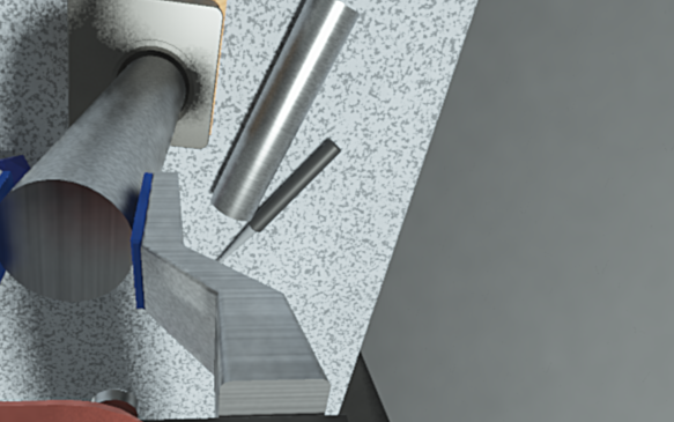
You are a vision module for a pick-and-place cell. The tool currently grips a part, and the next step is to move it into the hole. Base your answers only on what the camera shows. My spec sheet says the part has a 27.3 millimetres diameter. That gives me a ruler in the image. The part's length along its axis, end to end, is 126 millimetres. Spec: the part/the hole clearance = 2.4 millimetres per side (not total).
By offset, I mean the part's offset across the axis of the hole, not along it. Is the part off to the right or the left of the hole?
It's off to the right.

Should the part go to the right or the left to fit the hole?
It should go to the left.

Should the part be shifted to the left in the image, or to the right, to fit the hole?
It should be shifted to the left.

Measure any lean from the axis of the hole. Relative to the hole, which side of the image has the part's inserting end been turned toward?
Right

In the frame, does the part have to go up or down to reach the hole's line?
It has to go down in the frame.

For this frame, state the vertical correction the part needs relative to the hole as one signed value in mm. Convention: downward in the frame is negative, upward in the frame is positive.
-1.6 mm
